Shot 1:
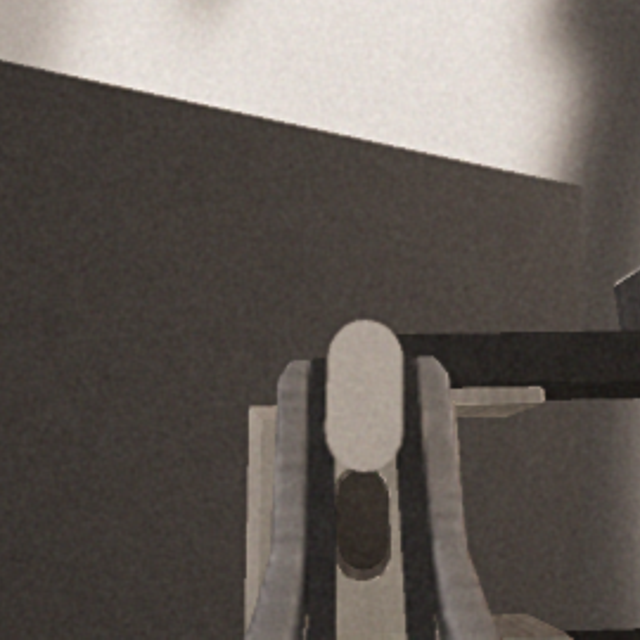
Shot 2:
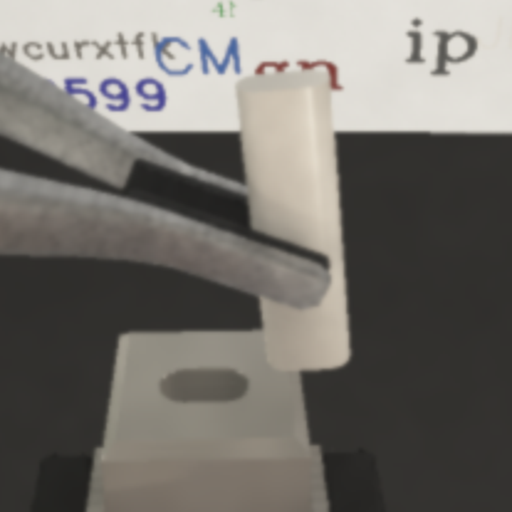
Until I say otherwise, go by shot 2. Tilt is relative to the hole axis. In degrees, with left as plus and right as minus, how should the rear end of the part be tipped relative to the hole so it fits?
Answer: -6°
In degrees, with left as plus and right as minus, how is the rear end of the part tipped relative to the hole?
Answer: +6°
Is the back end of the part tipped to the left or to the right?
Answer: left
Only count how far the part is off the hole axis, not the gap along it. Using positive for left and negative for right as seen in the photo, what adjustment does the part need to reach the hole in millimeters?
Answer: +13 mm
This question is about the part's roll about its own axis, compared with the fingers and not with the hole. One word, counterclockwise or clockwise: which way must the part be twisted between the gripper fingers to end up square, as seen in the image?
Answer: counterclockwise
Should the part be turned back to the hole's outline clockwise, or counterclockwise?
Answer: counterclockwise
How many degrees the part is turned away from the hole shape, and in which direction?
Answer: 3° clockwise
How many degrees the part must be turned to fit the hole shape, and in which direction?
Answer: 3° counterclockwise
